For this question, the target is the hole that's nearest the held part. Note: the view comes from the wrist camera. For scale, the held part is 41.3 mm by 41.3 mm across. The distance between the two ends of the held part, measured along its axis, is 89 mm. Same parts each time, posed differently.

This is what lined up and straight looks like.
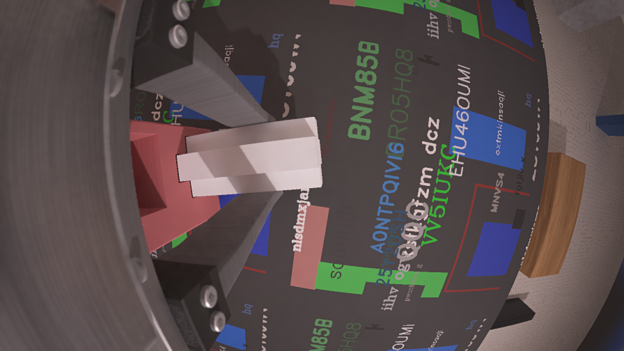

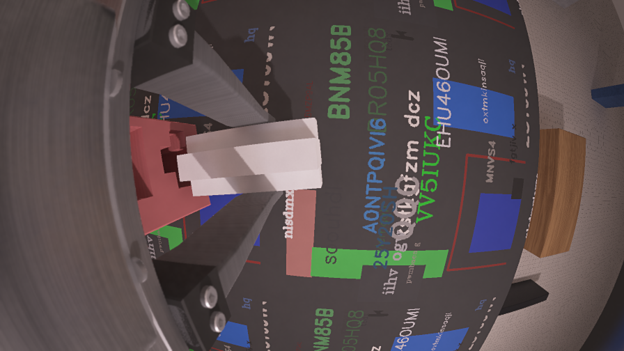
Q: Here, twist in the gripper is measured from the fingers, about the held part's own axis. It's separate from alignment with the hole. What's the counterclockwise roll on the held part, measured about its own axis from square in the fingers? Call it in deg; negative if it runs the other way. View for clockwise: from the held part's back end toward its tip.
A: 1.3

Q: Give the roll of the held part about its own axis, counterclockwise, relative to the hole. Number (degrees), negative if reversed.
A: 1.3

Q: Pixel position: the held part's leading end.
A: x=195, y=165

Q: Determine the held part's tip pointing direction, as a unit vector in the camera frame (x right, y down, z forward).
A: [-0.99, 0.08, 0.10]

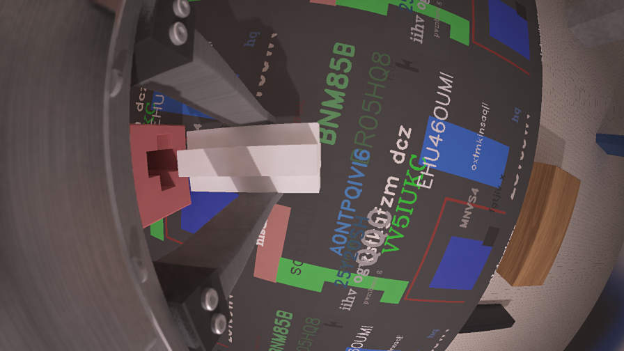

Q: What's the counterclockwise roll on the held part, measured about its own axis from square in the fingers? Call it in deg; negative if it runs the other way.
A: 3.2

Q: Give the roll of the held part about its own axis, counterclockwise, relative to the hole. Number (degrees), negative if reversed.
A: 0.0

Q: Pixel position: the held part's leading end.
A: x=194, y=160

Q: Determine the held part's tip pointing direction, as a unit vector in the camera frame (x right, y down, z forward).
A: [-1.00, 0.01, 0.09]

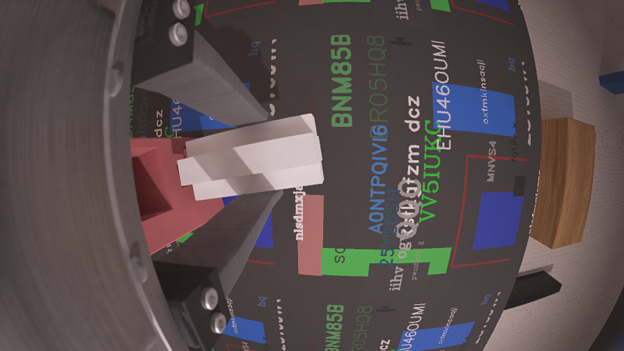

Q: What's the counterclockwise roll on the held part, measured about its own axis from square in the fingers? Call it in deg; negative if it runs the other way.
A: 0.5

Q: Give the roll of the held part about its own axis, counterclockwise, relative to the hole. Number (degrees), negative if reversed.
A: -0.3

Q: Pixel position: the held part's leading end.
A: x=196, y=170

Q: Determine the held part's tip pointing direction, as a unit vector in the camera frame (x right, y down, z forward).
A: [-0.98, 0.15, 0.13]

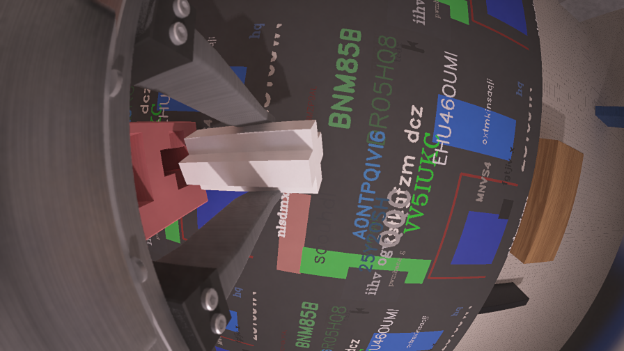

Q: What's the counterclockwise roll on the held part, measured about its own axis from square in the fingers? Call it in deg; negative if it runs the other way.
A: 23.8

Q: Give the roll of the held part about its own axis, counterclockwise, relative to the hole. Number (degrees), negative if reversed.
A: 19.1

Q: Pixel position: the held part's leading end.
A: x=199, y=159

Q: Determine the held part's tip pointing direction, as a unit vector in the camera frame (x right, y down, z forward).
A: [-0.98, -0.01, 0.21]

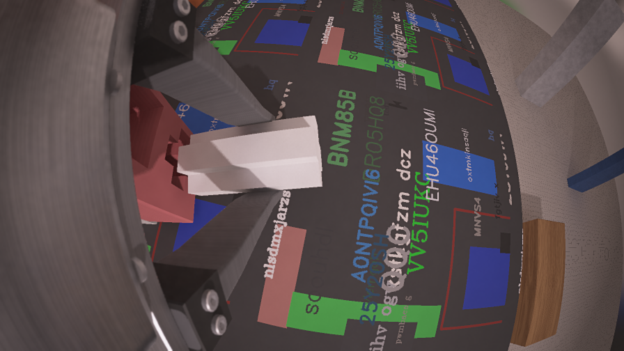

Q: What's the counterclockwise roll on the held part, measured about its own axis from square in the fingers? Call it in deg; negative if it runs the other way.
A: -16.1

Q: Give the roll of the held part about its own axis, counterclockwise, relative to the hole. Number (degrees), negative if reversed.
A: 9.7

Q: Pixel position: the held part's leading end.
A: x=195, y=165

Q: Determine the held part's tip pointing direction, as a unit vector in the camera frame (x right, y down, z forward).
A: [-0.99, 0.09, 0.10]
